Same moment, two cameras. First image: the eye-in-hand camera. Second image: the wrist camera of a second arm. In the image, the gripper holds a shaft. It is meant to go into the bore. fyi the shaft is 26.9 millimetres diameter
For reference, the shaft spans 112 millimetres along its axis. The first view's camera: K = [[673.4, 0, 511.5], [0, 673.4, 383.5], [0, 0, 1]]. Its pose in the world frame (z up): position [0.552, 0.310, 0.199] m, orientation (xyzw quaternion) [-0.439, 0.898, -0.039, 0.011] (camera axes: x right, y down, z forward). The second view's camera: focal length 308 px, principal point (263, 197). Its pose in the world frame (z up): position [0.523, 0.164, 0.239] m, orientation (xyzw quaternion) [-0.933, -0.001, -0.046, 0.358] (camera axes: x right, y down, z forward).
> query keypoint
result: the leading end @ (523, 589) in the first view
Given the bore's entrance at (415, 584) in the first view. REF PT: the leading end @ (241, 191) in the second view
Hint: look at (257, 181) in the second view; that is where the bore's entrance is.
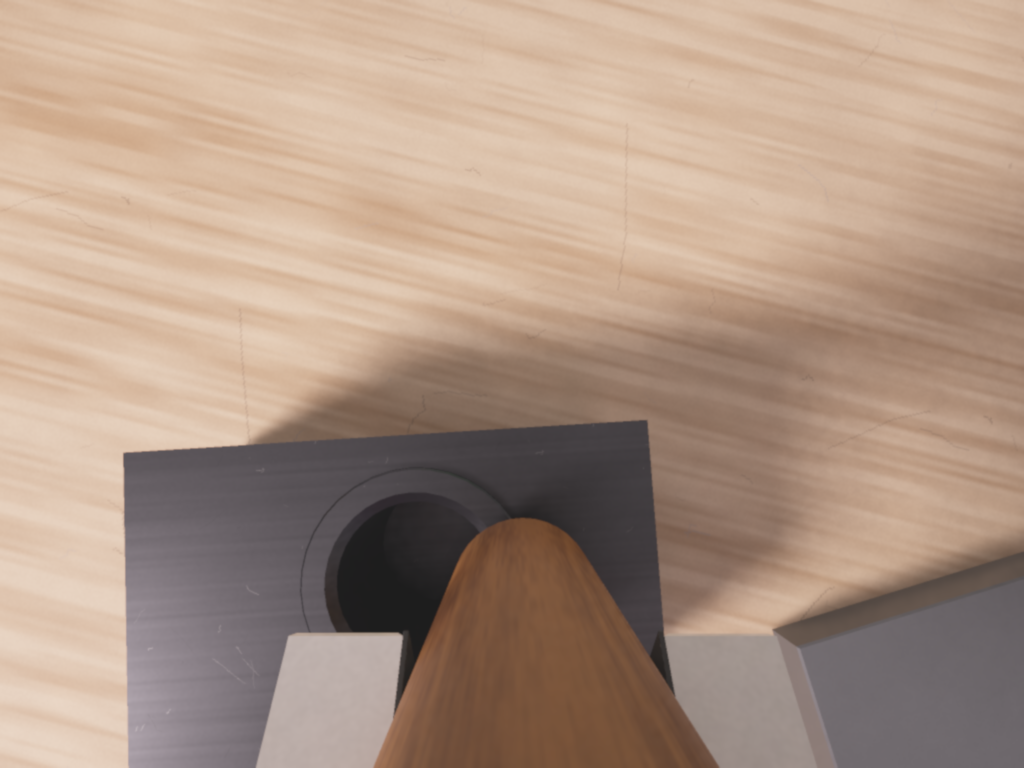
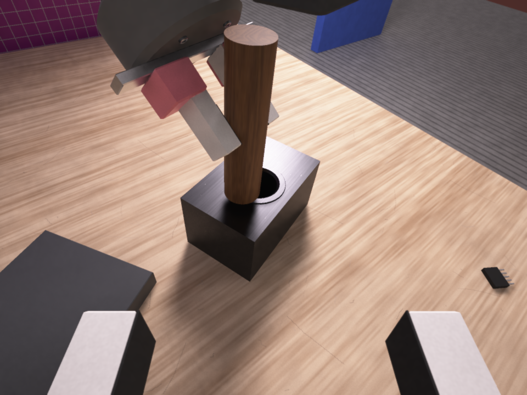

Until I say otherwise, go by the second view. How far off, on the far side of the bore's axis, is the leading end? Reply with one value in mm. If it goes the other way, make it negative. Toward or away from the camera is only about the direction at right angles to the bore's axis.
-17.7

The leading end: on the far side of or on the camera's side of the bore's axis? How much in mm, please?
Camera's side, 17.7 mm

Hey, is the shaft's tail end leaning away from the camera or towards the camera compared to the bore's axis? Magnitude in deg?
Away, 1°

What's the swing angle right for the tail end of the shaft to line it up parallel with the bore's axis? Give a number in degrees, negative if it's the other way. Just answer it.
0
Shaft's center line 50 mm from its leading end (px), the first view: (531, 686)
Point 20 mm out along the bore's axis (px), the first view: (400, 609)
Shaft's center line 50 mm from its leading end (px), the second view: (245, 137)
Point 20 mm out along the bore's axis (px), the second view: (259, 163)
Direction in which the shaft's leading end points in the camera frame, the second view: [-0.09, 0.67, 0.73]
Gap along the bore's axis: 6.7 mm
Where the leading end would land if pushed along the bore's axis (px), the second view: (241, 196)
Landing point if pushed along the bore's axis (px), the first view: (522, 582)

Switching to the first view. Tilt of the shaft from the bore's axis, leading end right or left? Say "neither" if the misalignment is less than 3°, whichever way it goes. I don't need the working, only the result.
neither
